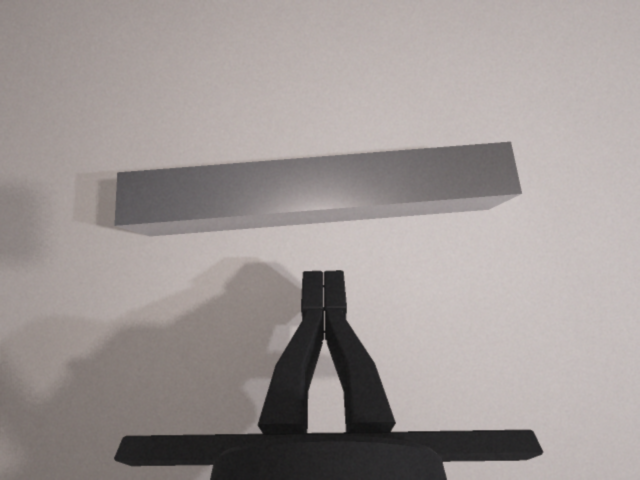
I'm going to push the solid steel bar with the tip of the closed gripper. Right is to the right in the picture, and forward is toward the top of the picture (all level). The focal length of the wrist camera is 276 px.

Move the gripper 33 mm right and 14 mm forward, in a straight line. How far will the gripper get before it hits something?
All the way

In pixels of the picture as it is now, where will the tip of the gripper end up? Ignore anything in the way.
(395, 259)
